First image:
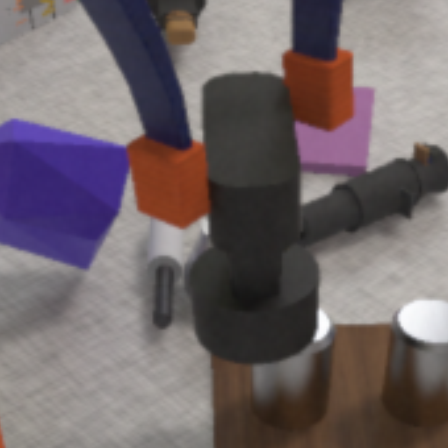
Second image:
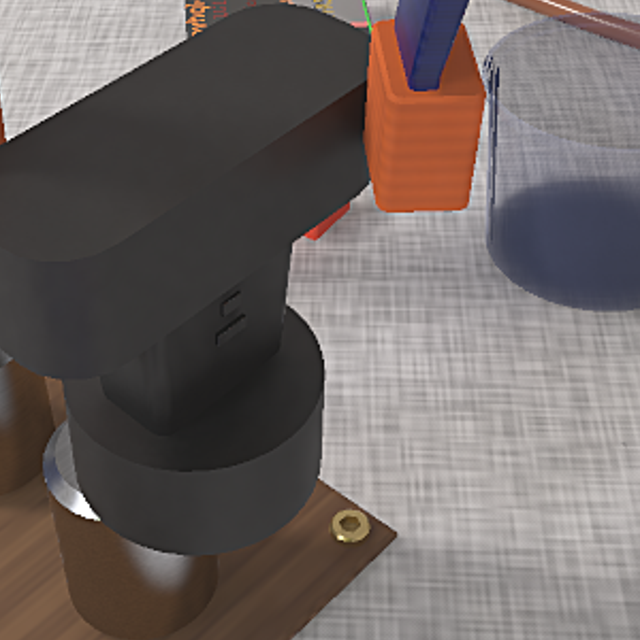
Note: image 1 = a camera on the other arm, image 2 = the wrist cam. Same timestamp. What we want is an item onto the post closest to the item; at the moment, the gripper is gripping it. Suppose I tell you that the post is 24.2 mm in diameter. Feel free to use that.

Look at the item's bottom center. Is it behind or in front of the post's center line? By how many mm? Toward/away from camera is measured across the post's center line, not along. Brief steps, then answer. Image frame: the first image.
The first image: bottom at (256, 325), post at (293, 323)
The second image: bottom at (197, 452), post at (123, 446)
Let g be the gap along the axis, d the offset away from the first image's camera, and s the offset to the right in the first image
s ≈ -10.5 mm
In the first image it looks -1.1 mm out along the axis: 0.8 g + 0.6 d + 0.01 s = -1.1
In the second image it looks -2.6 mm out along the axis: 0.67 g - 0.38 d + 0.64 s = -2.6
Solving: g = 3.0 mm, d = -5.6 mm
Final answer: in front, 5.6 mm
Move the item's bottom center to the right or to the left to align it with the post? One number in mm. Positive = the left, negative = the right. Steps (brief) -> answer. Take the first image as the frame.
Bottom at (256, 325), post at (293, 323)
Gap along the axis ≈ 2.9 mm
Pushed straight on, it lands at (256, 334)
Its miss has a component of 37.0 px to the left
Scale that way ≈ 3.53 px/mm
Offset = 37.0 / 3.53 = 10.5 mm
Final answer: -10.5
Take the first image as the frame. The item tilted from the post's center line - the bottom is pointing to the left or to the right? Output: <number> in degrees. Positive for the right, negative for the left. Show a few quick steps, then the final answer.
Bottom at (256, 325)
50 mm back along its center line: (249, 159)
If it were straight, that would be at (259, 158)
The difference has a component of 10.0 px to the left
At about 4.11 px/mm, that's 10.0 / 4.11 = 2.4 mm
Its top leans asin(2.4 / 50) = 3° that way, so its bottom points to the right
Final answer: 3
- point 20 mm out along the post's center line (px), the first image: (296, 263)
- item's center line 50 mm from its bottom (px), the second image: (182, 177)
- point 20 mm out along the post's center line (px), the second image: (108, 347)
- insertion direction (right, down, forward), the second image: [0.07, 0.80, 0.60]
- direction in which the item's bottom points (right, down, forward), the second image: [0.04, 0.78, 0.63]
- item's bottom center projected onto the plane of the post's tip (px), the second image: (199, 466)
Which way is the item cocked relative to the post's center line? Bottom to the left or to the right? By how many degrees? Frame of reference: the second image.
left, 2 deg
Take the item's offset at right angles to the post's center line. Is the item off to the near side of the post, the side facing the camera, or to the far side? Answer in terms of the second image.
near
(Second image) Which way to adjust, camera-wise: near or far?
Far.
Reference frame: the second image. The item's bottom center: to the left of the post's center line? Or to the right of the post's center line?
right
